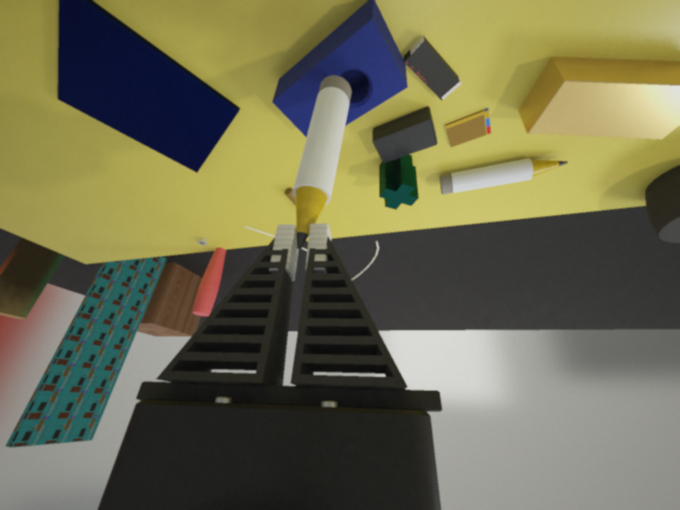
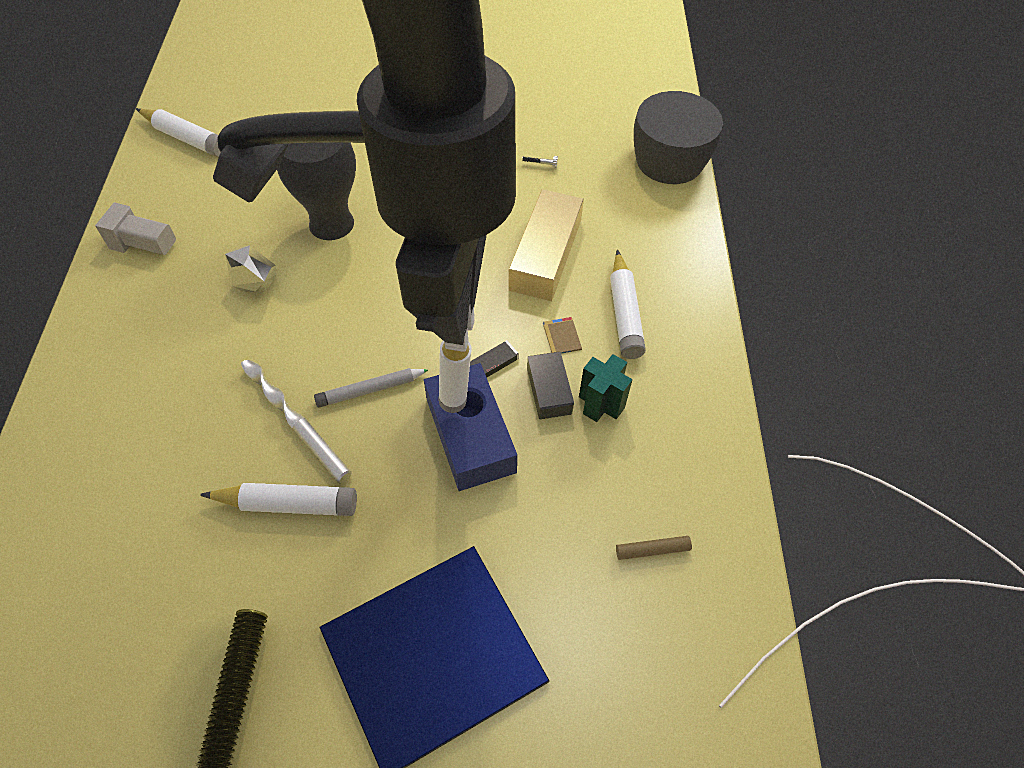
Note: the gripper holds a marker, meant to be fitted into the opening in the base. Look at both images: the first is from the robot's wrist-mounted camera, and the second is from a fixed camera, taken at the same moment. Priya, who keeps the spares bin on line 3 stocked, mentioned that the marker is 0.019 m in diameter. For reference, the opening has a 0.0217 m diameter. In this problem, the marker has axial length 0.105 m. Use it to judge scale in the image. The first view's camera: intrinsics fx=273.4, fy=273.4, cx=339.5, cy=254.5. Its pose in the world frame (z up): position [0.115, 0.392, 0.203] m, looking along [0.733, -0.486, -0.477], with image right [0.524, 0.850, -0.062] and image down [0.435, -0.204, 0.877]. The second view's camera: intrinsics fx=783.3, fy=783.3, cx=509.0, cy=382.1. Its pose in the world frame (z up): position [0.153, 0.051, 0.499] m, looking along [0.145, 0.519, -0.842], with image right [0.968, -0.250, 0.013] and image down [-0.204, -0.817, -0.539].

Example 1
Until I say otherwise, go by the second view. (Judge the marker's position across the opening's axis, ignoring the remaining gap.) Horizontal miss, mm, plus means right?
-10.8 mm

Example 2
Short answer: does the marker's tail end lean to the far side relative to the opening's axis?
no

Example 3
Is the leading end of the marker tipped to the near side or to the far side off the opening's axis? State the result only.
far side

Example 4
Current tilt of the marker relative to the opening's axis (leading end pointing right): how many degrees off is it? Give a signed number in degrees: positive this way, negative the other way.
-3.8

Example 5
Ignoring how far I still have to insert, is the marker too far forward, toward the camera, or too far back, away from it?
It's too far forward.

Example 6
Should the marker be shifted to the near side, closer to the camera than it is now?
No
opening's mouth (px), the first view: (352, 89)
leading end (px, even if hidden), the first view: (335, 89)
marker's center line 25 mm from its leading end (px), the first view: (328, 120)
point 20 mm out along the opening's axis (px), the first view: (351, 108)
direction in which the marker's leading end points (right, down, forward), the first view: [0.15, -0.92, 0.37]
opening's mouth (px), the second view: (468, 402)
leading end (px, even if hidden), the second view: (452, 400)
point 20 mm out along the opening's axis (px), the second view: (467, 387)
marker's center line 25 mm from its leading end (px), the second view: (453, 385)
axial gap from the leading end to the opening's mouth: 14.3 mm
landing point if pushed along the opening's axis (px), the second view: (453, 411)
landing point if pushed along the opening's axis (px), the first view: (337, 76)
